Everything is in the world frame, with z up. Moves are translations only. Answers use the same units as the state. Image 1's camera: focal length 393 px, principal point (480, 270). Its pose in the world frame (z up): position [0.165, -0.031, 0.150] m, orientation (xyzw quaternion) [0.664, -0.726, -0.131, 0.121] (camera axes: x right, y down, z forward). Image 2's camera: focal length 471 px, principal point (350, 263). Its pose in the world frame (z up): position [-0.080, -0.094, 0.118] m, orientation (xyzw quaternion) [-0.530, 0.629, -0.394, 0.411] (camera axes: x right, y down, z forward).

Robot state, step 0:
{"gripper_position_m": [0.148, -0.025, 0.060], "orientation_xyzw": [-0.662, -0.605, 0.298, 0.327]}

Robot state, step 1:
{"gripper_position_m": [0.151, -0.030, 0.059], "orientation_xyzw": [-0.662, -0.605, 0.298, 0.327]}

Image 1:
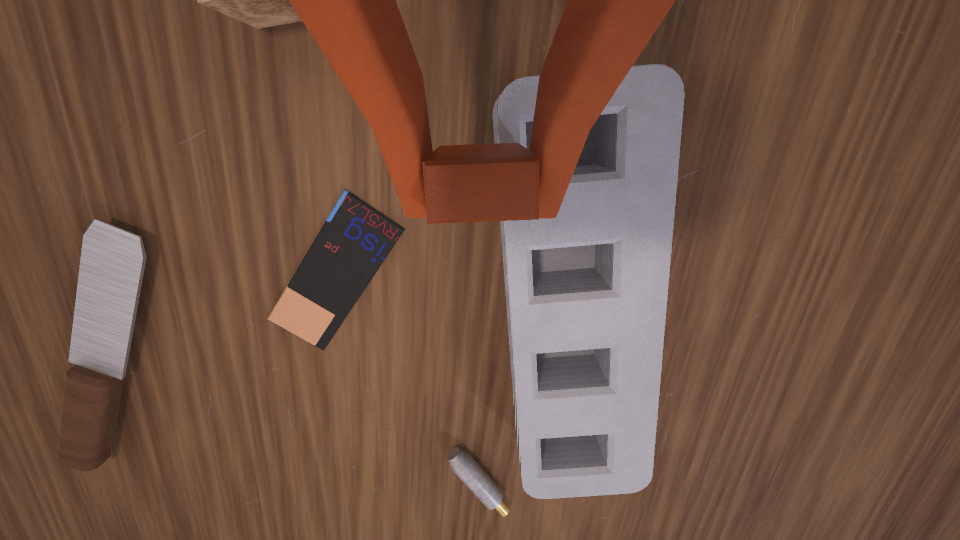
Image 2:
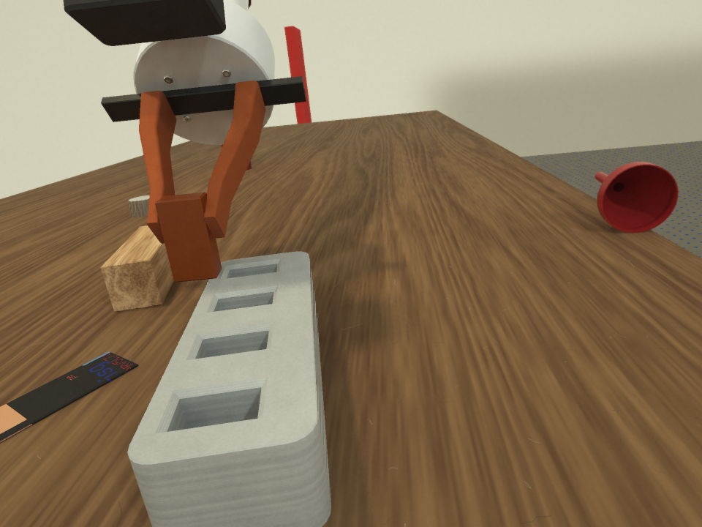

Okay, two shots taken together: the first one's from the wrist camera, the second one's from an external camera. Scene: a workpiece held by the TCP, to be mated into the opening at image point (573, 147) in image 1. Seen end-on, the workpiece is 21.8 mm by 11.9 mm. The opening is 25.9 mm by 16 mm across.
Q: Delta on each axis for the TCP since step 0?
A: [0.003, -0.005, -0.001]

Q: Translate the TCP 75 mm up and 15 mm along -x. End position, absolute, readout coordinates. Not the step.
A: [0.136, -0.030, 0.134]
